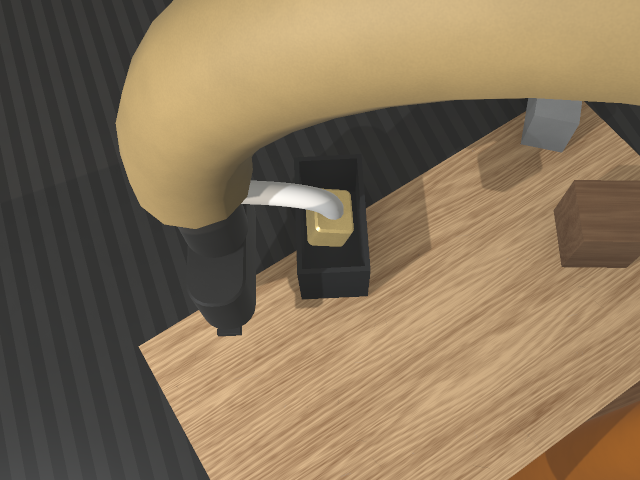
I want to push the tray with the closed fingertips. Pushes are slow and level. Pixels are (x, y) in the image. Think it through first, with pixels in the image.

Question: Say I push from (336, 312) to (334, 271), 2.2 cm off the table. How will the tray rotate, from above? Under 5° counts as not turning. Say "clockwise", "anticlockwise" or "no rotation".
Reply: Center of mass: (331, 229)
Looking along the push, its line passes 0.1 cm right of the center of mass.
That leaves almost no lever to turn it.
Answer: no rotation
